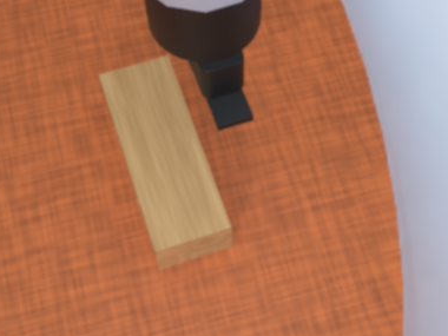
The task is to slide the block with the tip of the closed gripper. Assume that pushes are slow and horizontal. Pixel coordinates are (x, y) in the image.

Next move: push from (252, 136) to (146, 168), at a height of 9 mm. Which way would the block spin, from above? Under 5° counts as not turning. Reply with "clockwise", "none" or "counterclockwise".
none
